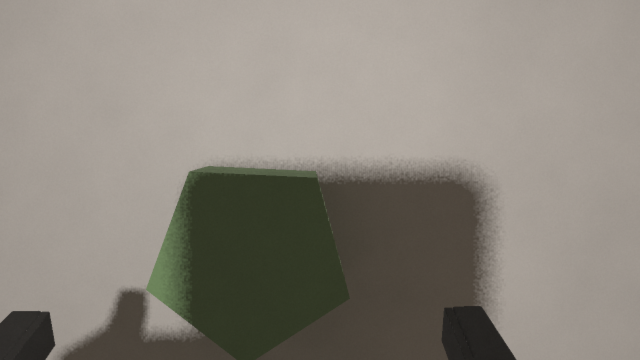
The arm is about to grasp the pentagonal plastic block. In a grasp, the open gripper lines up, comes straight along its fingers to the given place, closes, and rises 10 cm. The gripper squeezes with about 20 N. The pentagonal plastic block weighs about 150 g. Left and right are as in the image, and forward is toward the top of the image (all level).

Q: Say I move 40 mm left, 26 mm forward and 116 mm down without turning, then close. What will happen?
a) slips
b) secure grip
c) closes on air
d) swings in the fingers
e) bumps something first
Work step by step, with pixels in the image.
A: Open fingertips: (75, 181) and (292, 179)
Their height above the table: 9 mm
Way in: a finger hits the pentagonal plastic block at (297, 221).
Answer: e

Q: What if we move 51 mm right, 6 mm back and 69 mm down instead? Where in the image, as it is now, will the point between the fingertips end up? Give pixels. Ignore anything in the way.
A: (412, 279)

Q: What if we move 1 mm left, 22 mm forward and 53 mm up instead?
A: (205, 292)
